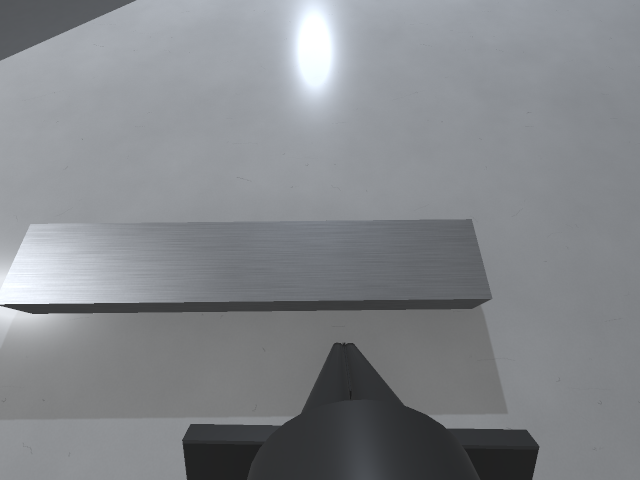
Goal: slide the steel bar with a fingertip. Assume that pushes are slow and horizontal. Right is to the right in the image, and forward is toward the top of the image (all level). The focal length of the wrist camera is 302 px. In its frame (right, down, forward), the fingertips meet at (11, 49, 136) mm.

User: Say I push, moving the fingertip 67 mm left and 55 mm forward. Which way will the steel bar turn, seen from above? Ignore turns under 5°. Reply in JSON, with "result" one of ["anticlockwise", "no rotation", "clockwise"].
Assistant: {"result": "no rotation"}
